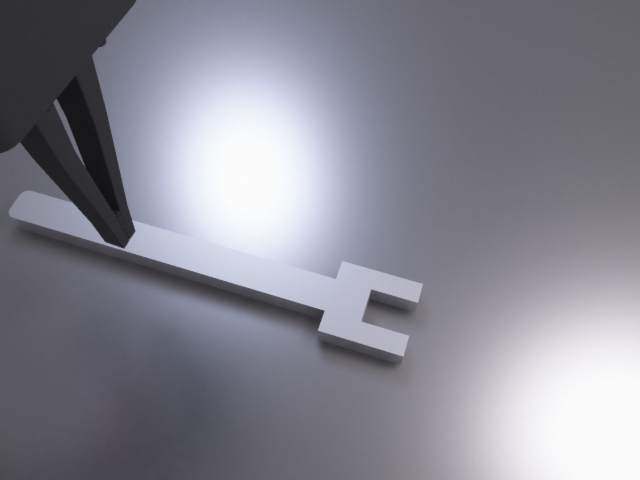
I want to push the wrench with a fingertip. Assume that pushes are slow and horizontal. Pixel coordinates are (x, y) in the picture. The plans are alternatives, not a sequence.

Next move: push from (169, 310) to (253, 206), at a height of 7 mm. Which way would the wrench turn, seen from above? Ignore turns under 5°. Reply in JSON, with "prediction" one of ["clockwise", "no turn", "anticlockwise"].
{"prediction": "clockwise"}

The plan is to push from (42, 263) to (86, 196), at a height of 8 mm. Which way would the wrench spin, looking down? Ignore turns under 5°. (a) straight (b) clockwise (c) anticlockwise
b

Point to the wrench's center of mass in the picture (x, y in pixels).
(223, 268)

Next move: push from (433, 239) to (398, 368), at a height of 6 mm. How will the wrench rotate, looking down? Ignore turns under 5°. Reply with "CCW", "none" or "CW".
CW

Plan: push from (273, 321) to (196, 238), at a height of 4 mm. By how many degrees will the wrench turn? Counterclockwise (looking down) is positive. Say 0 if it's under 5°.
0

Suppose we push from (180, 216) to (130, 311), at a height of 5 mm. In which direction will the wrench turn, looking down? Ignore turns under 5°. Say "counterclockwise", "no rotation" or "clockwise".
counterclockwise
